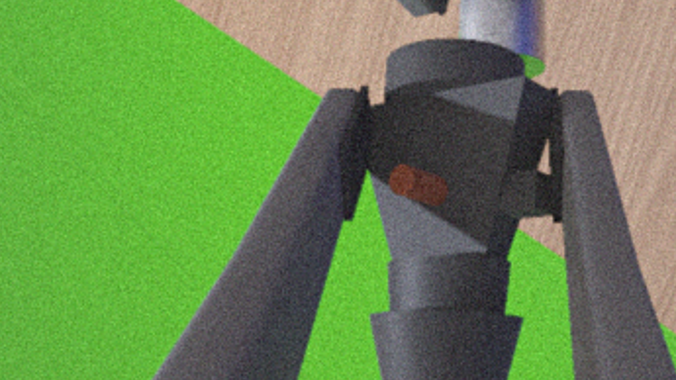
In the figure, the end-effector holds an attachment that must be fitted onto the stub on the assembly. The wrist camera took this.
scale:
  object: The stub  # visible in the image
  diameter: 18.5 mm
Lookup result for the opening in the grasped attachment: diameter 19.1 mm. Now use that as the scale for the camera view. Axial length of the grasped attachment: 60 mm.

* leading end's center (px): (456, 63)
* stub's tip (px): (501, 67)
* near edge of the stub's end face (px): (503, 51)
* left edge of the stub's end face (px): (457, 66)
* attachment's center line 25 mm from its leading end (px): (451, 186)
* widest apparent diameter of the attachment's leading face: 138 px
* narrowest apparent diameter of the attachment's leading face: 48 px
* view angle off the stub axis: 70°
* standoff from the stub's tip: 1 mm
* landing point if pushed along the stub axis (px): (456, 57)
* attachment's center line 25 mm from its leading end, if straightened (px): (451, 186)

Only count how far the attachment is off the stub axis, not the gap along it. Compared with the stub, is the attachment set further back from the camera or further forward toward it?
Further forward

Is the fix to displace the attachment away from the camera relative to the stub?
Yes
